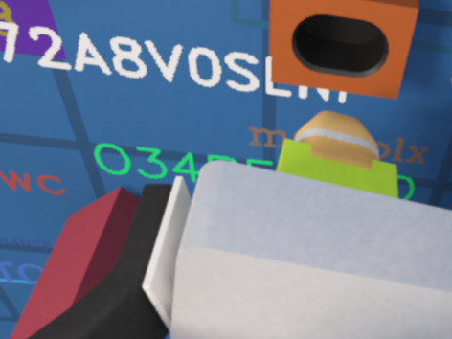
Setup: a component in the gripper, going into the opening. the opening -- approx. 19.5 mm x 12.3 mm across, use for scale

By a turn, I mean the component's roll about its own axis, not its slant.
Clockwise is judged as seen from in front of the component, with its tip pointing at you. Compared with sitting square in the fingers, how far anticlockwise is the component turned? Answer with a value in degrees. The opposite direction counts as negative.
18
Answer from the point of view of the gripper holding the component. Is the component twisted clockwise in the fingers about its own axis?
Yes
